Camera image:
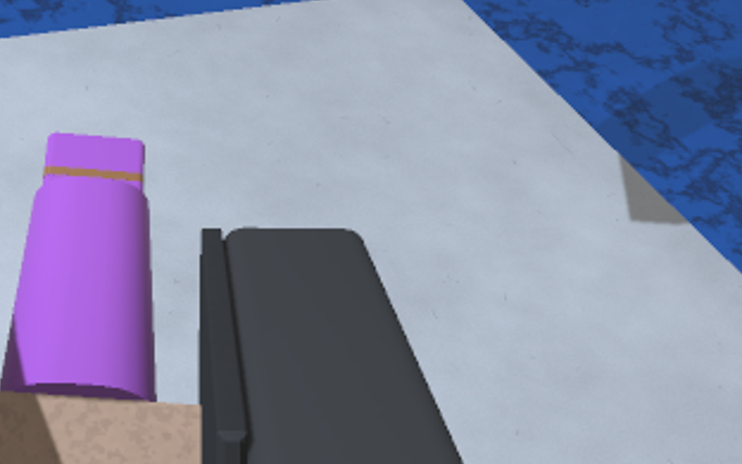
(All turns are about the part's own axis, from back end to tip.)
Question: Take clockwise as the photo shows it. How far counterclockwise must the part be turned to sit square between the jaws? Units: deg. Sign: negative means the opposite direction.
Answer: 6
